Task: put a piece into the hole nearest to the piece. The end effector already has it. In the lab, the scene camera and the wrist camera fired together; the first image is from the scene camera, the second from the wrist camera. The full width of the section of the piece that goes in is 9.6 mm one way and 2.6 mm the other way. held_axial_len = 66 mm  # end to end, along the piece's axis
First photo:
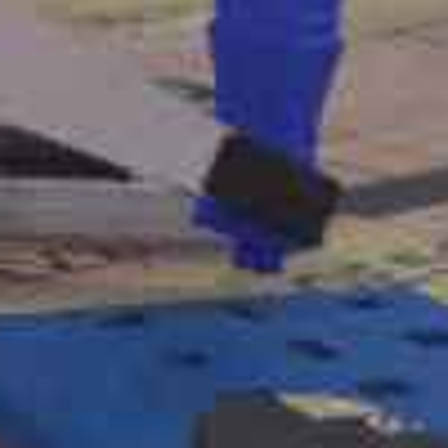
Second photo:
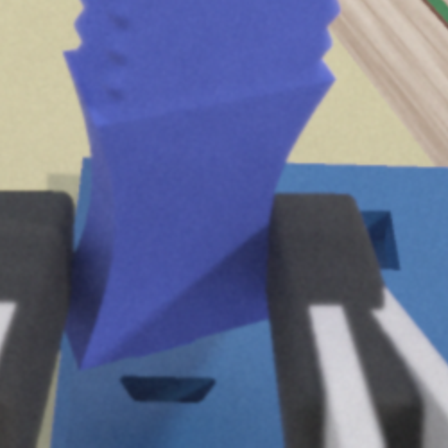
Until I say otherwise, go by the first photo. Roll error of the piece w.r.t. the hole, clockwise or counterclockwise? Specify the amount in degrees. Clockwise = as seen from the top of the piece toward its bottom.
counterclockwise, 21.8 deg
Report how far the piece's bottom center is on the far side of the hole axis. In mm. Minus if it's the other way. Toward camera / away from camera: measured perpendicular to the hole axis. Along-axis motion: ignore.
+1
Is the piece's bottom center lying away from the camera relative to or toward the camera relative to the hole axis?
away
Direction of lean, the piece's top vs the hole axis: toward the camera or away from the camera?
toward
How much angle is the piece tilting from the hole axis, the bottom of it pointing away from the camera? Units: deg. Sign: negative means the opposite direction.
+3.2
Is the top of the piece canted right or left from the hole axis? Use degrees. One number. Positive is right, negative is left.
+1.8
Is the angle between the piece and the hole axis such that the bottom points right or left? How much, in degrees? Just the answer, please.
left, 1.8 deg
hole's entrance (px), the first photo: [246, 313]
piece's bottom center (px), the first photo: [253, 269]
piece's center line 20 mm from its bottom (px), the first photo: [265, 142]
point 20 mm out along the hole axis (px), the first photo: [253, 185]
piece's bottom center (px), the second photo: [161, 340]
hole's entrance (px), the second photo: [167, 389]
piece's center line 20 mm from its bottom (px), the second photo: [180, 206]
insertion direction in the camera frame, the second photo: [-0.04, 0.78, 0.63]
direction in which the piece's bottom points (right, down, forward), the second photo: [-0.11, 0.78, 0.62]
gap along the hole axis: 7 mm
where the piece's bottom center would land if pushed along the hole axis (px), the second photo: [160, 378]
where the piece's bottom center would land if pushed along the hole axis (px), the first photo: [251, 311]
